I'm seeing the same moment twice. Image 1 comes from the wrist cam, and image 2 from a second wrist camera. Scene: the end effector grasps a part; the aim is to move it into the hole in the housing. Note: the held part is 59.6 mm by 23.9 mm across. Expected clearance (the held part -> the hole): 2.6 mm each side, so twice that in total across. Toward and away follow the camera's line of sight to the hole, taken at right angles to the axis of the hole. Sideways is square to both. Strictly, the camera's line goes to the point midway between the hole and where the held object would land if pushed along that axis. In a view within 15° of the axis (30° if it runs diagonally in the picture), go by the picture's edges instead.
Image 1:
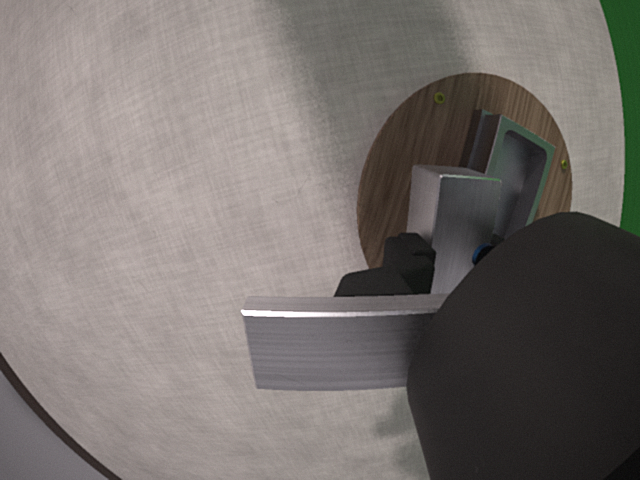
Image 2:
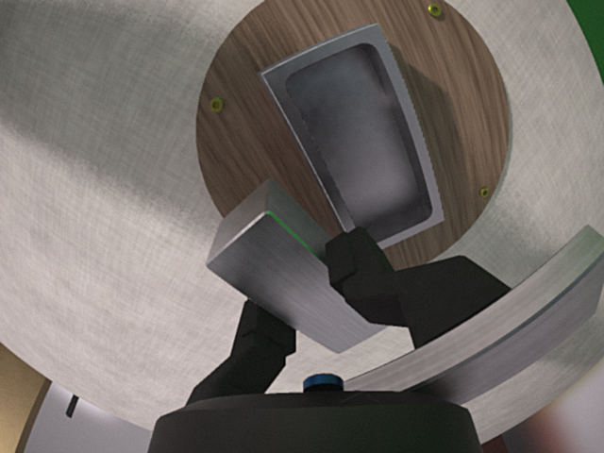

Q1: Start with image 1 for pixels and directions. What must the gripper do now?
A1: Tilt the part's back end 2° to the near side, pivoting on its leading end. Twist it 14° clockwise, as seen from its back end. Shift the part 29.1 mm toward the top of the picture and 29.3 mm to the far side. Then push it straight in.
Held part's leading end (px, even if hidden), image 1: [432, 241]
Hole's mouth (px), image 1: [508, 208]
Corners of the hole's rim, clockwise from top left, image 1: [506, 126], [548, 151], [503, 277], [458, 268]
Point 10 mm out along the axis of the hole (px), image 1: [522, 214]
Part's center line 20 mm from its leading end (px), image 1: [455, 264]
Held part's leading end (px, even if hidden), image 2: [305, 257]
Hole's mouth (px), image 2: [371, 154]
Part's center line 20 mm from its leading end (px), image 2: [311, 298]
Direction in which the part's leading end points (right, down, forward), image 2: [-0.07, -0.51, 0.86]
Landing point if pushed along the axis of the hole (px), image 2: [304, 251]
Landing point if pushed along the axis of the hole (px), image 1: [429, 238]
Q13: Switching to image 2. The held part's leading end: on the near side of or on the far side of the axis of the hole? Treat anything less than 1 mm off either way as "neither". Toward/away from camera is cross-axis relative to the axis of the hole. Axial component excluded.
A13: Far side
